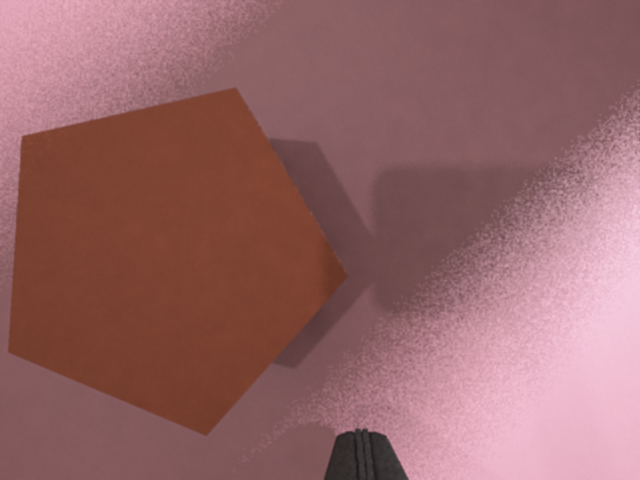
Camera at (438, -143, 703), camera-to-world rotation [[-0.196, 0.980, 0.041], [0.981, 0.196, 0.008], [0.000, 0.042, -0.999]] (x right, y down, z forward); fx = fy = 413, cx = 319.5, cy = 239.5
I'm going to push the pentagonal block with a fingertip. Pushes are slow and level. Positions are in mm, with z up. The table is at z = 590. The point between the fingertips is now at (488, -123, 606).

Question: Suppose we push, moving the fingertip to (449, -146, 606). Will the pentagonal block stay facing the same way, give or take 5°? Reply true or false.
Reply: false

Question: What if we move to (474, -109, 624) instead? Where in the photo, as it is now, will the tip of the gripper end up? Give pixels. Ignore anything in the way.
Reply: (456, 440)
